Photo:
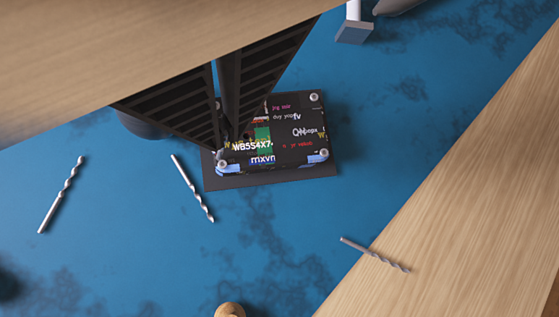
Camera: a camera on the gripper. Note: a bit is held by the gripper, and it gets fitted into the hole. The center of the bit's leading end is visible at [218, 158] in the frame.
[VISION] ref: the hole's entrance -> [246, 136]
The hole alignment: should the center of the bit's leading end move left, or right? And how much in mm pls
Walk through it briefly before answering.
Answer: Lower end at [218, 158], hole at [246, 136]
Gap along the axis ≈ 3.9 mm
Pushed straight in, it lands at [218, 159]
Its miss has a component of 27.1 px left
Scale that way ≈ 1.51 px/mm
Offset = 27.1 / 1.51 = 17.9 mm
=> Right, 17.9 mm
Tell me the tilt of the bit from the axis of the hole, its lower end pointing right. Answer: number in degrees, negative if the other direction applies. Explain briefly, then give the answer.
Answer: Lower end at [218, 158]
50 mm back along its center line: [224, 136]
If it were straight, that would be at [218, 136]
The difference has a component of 6.4 px right
At about 2.06 px/mm, that's 6.4 / 2.06 = 3.1 mm
Its upper end leans asin(3.1 / 50) = 4° that way, so its lower end points left
=> -4
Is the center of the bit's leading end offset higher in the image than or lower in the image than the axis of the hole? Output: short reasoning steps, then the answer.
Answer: Lower end at [218, 158], hole at [246, 136]
Gap along the axis ≈ 3.9 mm
Pushed straight in, it lands at [218, 159]
Its miss has a component of 23.9 px down in the image
Scale that way ≈ 1.47 px/mm
Offset = 23.9 / 1.47 = 16.3 mm
=> Lower
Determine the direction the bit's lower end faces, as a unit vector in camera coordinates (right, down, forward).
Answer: [-0.18, 0.20, 0.96]
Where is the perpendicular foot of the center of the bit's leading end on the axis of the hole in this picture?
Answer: [246, 134]
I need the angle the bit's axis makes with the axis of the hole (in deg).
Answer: 4°
